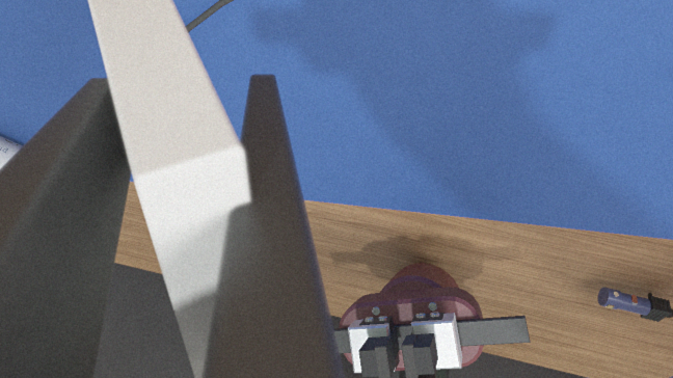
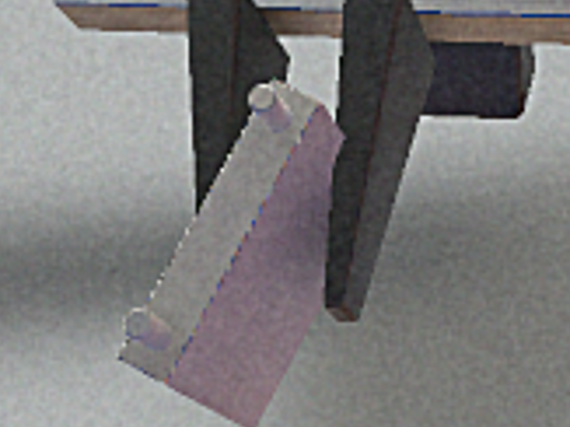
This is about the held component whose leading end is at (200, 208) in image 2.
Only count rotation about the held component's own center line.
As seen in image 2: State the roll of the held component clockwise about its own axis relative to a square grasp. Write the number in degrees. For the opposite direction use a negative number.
22
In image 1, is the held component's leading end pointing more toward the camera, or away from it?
Away
